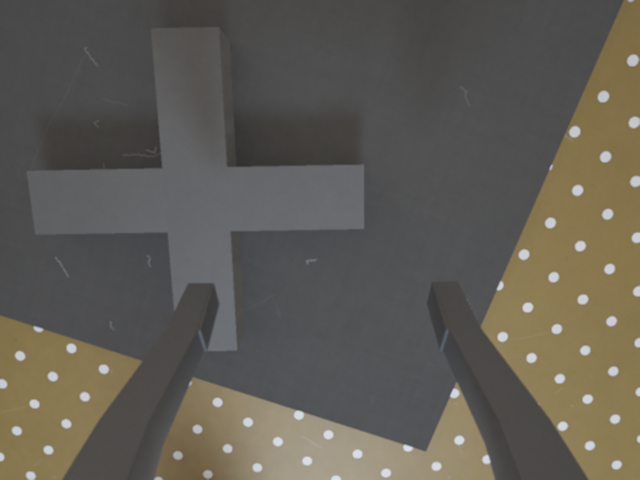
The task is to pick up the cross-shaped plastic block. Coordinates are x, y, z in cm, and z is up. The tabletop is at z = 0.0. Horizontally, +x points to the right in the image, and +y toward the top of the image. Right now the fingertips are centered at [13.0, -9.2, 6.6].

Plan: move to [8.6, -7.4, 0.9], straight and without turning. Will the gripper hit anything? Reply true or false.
true
